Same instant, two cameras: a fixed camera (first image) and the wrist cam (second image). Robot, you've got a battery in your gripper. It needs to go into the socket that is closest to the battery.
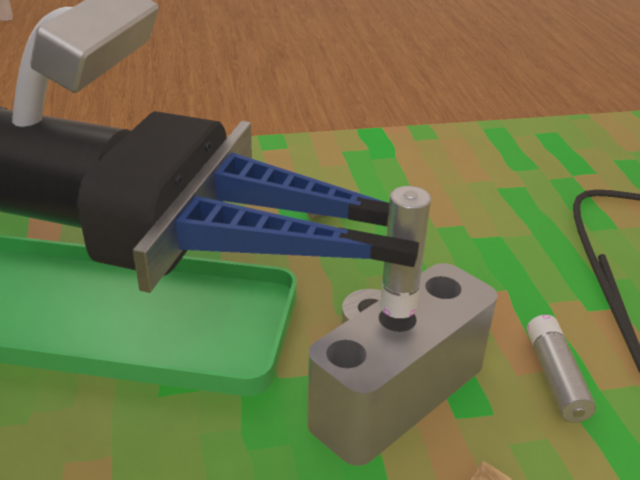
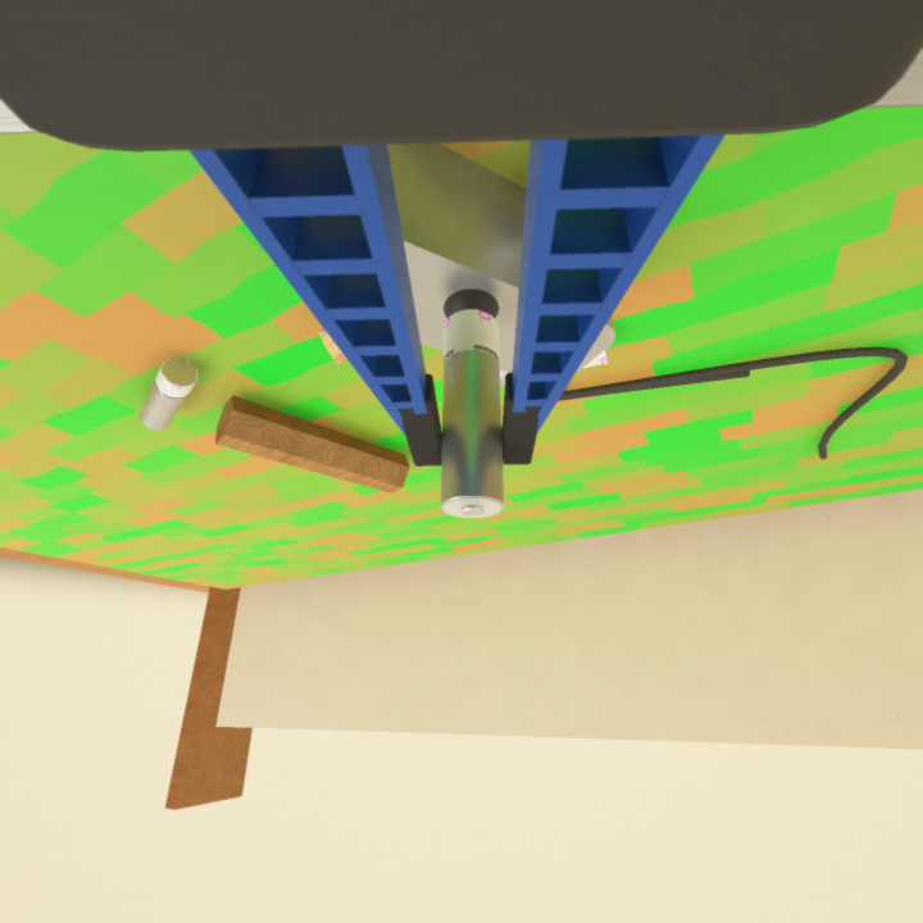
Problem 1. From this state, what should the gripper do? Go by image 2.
It's lined up and straight, so guide it straight in.
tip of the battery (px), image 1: (398, 306)
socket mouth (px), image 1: (397, 318)
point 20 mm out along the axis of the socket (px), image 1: (401, 288)
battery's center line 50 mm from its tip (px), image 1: (407, 223)
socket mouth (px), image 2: (471, 309)
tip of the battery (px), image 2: (471, 327)
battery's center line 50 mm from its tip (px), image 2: (472, 461)
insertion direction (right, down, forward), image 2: [-0.01, -0.91, 0.41]
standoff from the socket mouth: 8.1 mm
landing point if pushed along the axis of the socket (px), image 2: (470, 308)
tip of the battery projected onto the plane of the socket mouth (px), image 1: (396, 318)
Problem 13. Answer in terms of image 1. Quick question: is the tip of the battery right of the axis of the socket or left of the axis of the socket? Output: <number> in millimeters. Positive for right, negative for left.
-0.3
